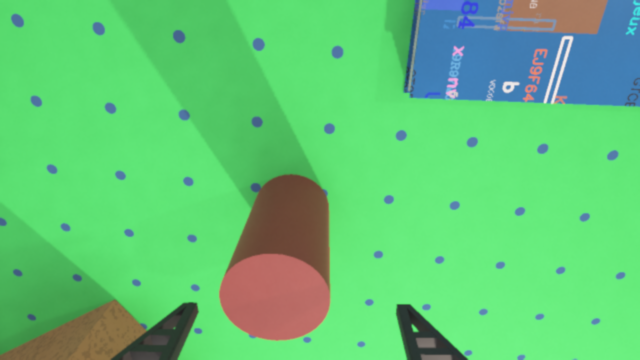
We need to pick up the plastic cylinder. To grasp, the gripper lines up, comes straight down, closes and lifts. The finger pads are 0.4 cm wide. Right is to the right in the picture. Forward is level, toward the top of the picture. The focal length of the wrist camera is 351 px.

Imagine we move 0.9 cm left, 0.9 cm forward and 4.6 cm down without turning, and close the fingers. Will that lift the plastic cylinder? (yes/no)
no
